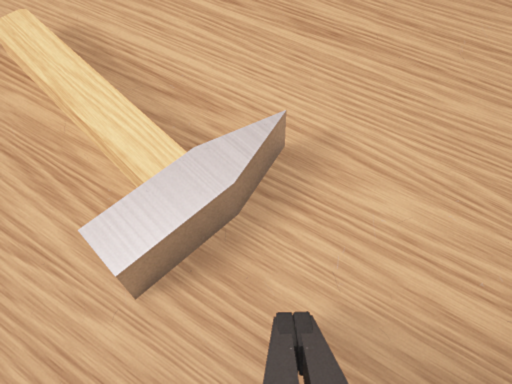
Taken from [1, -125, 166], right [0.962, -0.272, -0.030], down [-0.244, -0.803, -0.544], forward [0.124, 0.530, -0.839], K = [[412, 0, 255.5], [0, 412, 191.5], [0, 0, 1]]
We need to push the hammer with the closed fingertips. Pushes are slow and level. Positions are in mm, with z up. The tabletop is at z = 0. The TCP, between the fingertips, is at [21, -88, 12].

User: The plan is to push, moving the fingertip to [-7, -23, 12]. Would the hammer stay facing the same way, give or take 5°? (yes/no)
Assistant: yes
